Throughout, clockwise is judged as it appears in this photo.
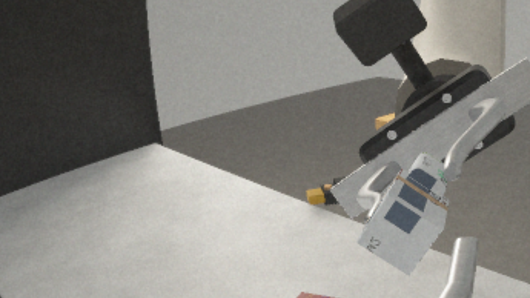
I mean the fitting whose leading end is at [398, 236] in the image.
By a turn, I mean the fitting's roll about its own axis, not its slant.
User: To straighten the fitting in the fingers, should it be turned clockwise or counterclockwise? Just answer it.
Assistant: clockwise

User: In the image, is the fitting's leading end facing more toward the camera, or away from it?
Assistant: toward

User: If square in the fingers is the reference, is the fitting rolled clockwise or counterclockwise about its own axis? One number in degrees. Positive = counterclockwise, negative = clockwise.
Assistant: 21.4
